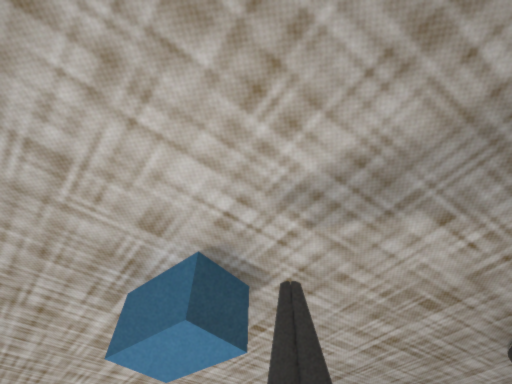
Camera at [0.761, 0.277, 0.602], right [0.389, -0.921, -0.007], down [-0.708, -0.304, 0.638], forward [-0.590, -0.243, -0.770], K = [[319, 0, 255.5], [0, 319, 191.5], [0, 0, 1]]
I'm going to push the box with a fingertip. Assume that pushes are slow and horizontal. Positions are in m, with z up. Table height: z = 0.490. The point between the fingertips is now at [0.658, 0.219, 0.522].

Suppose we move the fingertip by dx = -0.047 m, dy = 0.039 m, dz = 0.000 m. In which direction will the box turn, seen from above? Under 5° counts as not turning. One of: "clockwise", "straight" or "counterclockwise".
counterclockwise

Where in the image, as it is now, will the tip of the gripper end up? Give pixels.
[174, 318]
